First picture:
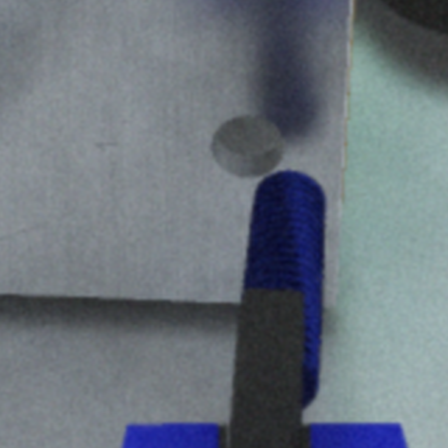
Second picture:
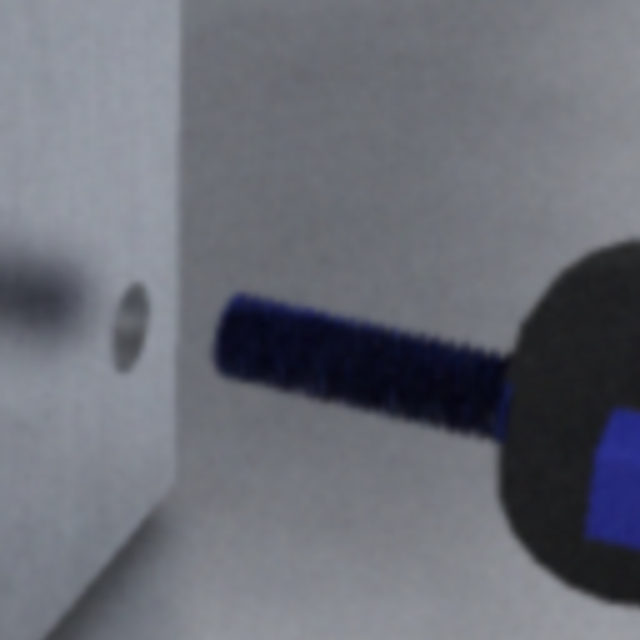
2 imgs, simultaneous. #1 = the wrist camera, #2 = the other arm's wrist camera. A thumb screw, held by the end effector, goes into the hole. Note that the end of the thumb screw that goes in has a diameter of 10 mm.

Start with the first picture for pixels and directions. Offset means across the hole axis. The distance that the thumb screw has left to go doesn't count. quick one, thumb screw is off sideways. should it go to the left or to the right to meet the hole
to the left

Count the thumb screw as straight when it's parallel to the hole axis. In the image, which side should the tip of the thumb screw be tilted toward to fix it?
Left

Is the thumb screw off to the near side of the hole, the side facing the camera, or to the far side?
far
